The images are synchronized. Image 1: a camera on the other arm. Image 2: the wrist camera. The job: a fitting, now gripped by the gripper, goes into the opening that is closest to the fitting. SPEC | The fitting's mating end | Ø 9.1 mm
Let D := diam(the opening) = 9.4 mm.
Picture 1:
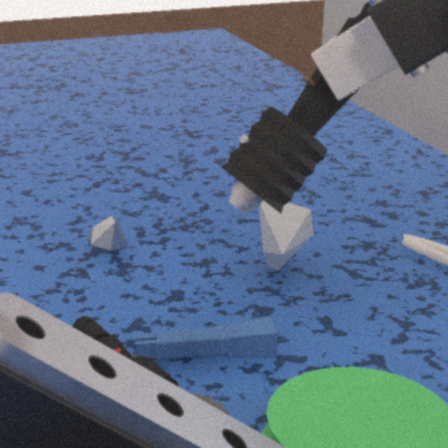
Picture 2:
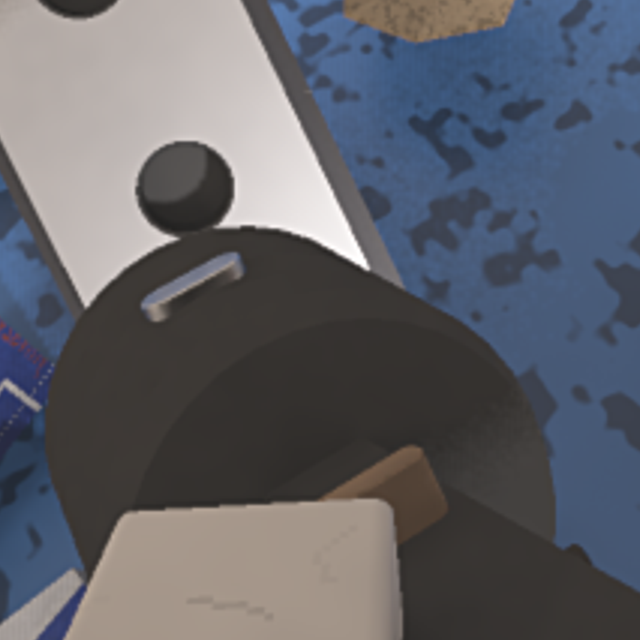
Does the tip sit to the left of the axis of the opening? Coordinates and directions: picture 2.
no
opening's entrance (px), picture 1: (102, 366)
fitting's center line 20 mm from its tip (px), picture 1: (280, 151)
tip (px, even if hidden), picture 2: (212, 385)
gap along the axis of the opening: 64.0 mm
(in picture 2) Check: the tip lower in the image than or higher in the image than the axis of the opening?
lower
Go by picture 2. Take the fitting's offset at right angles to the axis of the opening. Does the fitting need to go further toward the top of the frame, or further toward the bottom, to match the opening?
Further toward the top
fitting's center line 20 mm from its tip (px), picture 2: (301, 487)
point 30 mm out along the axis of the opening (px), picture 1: (159, 293)
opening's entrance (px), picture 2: (185, 189)
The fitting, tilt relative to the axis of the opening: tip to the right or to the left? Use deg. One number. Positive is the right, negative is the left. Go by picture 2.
-11.8
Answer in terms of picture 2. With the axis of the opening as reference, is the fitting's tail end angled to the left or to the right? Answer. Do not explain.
right
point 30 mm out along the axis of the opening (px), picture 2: (184, 243)
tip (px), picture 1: (236, 208)
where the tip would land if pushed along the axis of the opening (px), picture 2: (203, 212)
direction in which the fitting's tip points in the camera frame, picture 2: [-0.34, -0.03, 0.94]
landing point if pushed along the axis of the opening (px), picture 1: (110, 370)
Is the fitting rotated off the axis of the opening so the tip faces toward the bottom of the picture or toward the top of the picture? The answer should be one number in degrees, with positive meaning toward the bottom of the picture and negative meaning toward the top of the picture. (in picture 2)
1.1
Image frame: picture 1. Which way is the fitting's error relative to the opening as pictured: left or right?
Right
